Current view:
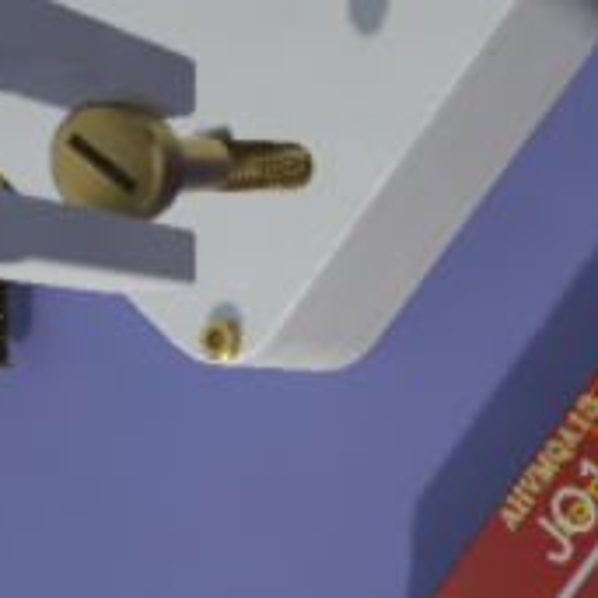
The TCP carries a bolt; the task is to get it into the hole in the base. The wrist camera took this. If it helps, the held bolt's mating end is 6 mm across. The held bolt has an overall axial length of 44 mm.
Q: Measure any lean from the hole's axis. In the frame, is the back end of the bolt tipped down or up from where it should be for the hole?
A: down
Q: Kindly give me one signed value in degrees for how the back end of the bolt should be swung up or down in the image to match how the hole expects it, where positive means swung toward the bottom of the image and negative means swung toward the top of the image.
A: -7°
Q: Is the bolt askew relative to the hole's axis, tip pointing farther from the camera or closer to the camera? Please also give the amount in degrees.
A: 11° farther
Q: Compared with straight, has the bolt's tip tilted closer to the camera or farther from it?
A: Farther from the camera.
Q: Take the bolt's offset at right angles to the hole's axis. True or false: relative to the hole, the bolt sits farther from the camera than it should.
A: False
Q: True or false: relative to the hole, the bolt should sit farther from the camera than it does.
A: True
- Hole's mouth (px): (211, 144)
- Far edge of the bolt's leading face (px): (271, 159)
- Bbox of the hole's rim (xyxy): [189, 118, 233, 170]
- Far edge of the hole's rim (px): (190, 137)
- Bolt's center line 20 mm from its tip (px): (218, 165)
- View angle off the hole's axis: 36°
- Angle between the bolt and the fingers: 13°
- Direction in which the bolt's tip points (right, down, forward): [0.17, -0.18, 0.97]
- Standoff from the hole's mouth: 1.44 cm
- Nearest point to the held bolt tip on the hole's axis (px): (144, 123)
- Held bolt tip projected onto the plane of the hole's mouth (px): (350, 185)
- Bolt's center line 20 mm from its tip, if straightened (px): (194, 134)
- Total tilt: 13°
